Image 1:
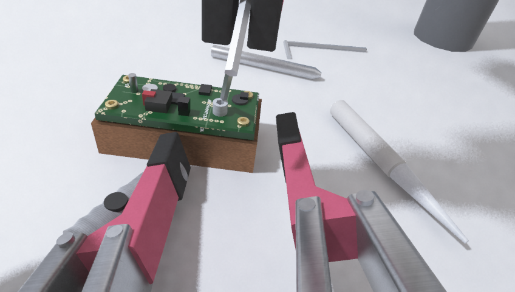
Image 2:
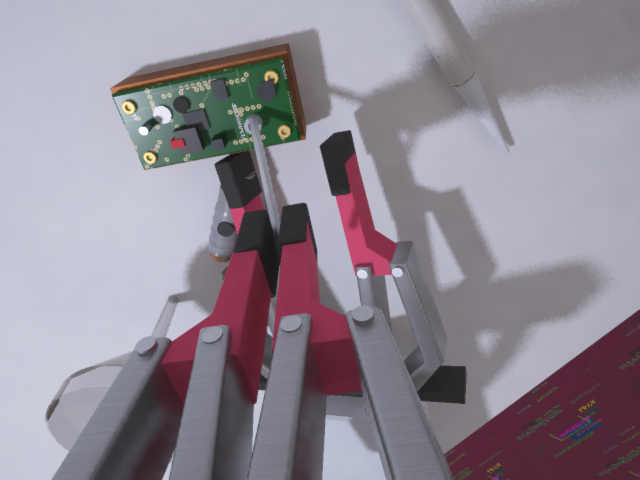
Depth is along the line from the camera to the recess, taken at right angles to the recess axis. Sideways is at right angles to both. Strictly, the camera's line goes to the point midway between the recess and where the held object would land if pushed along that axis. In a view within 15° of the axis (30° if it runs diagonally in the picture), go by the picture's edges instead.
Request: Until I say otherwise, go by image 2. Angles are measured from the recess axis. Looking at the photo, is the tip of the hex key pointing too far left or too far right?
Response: It's pointing too far left.
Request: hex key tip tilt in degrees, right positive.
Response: -24
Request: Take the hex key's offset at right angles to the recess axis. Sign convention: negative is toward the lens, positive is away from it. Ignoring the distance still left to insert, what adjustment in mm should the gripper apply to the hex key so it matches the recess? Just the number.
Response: 3
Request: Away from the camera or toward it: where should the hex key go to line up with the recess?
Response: Away from it
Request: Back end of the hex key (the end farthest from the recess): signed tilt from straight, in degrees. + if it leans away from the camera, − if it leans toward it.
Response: 22°
